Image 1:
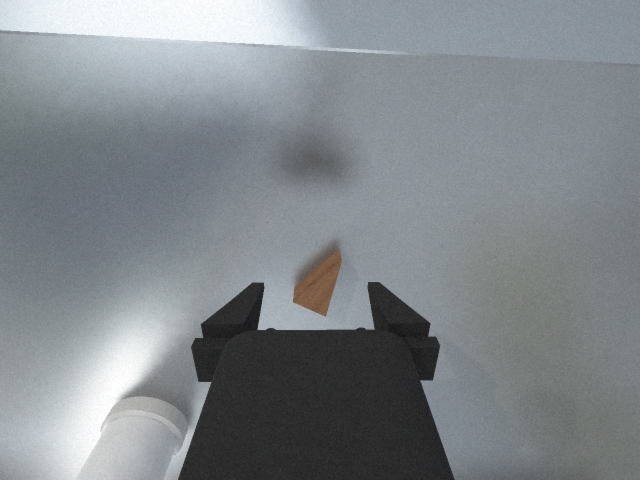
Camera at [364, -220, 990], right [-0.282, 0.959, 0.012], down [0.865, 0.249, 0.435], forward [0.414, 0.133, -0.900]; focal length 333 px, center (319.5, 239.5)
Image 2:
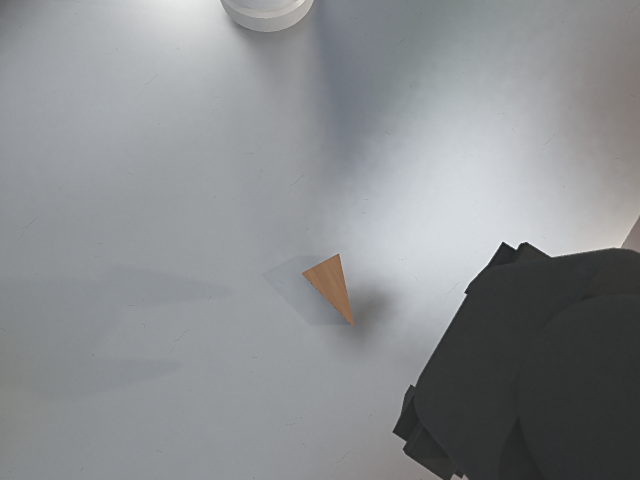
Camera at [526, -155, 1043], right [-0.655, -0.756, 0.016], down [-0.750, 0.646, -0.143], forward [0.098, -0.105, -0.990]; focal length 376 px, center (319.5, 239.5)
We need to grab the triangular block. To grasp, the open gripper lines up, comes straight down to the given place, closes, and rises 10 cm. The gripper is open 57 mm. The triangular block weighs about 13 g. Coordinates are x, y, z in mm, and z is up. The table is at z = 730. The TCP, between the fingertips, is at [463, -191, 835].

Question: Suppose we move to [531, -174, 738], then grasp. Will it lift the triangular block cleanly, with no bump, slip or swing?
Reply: Yes.
